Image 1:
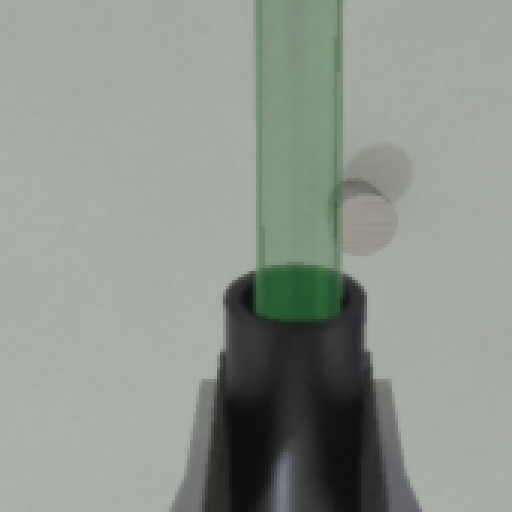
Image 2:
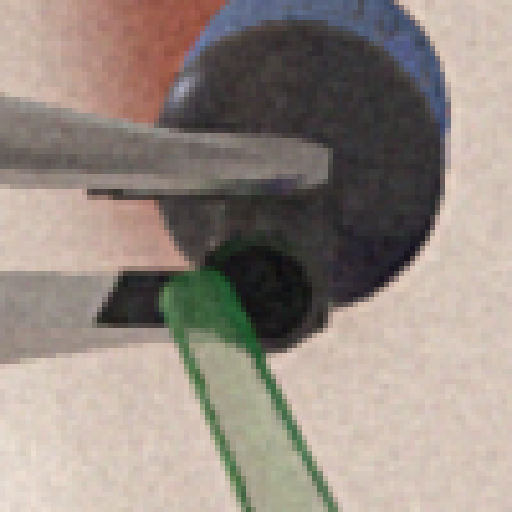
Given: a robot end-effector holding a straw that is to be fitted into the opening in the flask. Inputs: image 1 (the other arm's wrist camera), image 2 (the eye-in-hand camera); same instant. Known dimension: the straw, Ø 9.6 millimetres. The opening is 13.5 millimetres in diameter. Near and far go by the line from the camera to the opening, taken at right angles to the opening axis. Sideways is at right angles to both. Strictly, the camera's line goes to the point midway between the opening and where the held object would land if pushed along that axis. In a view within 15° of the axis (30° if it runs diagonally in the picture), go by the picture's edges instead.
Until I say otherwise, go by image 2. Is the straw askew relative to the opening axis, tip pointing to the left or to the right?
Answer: left

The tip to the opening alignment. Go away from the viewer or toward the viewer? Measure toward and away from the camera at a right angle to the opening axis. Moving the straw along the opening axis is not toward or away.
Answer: toward

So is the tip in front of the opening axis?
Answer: no

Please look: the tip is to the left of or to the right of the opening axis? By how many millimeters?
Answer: left, 7.6 mm

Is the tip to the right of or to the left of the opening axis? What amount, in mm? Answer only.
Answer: left, 7.6 mm

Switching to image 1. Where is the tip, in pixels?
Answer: [298, 310]

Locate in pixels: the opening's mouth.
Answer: [295, 297]

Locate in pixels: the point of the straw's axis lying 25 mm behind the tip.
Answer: [299, 87]

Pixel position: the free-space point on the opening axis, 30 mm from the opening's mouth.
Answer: [295, 56]

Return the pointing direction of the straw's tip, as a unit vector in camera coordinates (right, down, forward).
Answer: [-0.01, 0.98, 0.19]

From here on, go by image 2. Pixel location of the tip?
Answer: [198, 302]

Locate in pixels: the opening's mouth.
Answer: [262, 294]

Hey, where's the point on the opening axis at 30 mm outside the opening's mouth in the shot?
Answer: [236, 382]

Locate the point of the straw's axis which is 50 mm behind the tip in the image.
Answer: [267, 461]

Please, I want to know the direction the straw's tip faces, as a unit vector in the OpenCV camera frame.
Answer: [-0.29, -0.45, 0.85]

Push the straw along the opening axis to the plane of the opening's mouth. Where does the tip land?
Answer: [200, 295]

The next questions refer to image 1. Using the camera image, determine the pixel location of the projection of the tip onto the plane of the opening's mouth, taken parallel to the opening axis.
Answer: [298, 331]

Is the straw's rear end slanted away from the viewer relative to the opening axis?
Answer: yes
